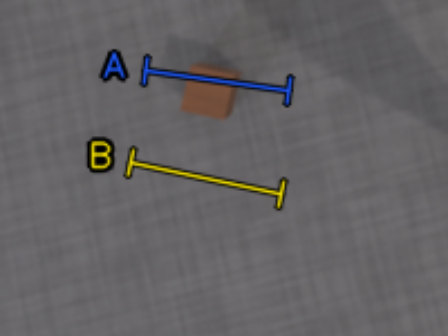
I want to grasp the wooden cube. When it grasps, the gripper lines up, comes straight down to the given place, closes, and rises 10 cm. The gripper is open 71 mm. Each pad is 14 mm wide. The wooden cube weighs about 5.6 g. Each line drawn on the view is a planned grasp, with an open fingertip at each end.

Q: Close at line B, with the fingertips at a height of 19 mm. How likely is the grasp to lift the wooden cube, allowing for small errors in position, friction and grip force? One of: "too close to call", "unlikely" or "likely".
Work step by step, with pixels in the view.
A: Open fingertips: [130, 162] and [281, 194]
Way in: clear.
Between the pads: nothing. They close 21 mm to the side of it.
Answer: unlikely
